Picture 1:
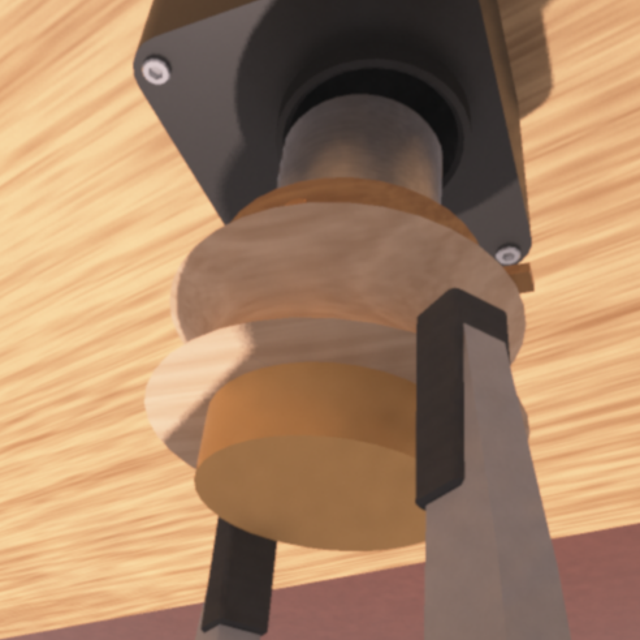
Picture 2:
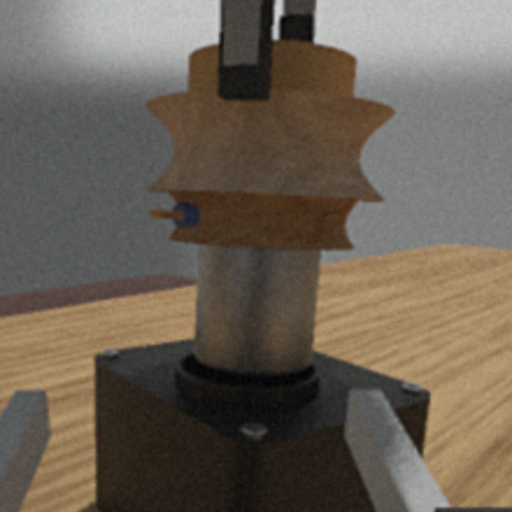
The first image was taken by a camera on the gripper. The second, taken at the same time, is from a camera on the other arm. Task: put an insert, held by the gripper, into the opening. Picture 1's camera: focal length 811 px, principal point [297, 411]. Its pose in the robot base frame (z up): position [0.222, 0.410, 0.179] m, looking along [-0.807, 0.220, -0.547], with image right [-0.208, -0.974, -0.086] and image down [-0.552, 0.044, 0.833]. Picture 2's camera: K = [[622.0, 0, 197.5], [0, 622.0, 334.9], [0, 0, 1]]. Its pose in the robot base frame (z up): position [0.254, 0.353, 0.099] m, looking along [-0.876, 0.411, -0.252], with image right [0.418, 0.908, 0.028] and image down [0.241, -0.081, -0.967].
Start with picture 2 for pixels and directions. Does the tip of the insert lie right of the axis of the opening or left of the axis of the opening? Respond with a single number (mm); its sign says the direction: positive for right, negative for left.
+1.1
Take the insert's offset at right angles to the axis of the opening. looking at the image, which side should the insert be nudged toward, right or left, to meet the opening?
left
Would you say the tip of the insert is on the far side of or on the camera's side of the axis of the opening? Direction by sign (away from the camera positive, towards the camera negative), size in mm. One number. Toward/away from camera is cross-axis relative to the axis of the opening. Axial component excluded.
+2.3
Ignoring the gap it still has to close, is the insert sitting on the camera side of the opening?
No
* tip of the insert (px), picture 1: [362, 158]
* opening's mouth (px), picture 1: [372, 147]
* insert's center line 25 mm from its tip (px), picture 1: [351, 258]
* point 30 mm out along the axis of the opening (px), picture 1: [366, 264]
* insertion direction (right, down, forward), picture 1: [0.09, -0.83, 0.55]
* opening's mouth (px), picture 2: [247, 365]
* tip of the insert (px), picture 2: [252, 359]
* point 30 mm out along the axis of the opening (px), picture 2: [253, 246]
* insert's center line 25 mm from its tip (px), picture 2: [258, 262]
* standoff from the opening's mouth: 0.9 mm
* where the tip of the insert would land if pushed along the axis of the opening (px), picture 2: [251, 362]
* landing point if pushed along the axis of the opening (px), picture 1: [362, 155]
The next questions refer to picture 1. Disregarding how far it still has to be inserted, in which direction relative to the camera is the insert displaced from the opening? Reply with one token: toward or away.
away
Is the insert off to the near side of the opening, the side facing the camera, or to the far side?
far
